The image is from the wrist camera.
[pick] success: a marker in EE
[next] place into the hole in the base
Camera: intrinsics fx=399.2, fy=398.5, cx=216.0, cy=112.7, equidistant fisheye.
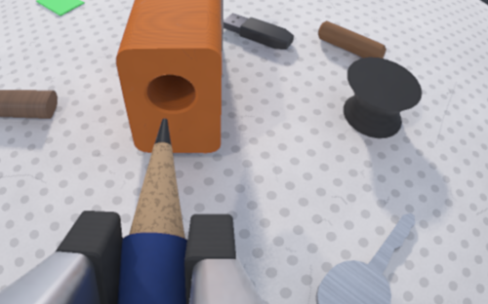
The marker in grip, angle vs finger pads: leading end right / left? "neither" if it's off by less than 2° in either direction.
neither

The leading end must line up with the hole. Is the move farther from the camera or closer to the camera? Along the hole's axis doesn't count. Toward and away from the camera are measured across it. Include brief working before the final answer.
Leading end at (164, 120), hole at (171, 95)
Gap along the axis ≈ 22.1 mm
Pushed straight in, it lands at (171, 69)
Its miss has a component of 25.4 px closer to the camera
Scale that way ≈ 2.27 px/mm
Offset = 25.4 / 2.27 = 11.2 mm
=> farther

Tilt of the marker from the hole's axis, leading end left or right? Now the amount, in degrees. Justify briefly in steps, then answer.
Leading end at (164, 120)
30 mm back along its center line: (157, 222)
If it were straight, that would be at (154, 214)
The difference has a component of 4.3 px right
At about 4.21 px/mm, that's 4.3 / 4.21 = 1.0 mm
Its tail end leans asin(1.0 / 30) = 2° that way, so its leading end points left
=> left, 2°

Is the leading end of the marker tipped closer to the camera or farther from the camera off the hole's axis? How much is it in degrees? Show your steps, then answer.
If it were straight, the marker would be seen about 47° from end-on
It's seen about 56° from end-on
Its tail end leans 56 - 47 = 9° farther from the camera, so its leading end points closer to the camera
=> closer, 9°

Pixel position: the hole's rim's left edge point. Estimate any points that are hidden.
(146, 92)

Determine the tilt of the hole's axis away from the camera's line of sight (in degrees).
44°

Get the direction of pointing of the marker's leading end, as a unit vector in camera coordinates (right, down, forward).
[-0.01, -0.82, 0.57]

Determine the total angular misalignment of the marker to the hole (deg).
9°
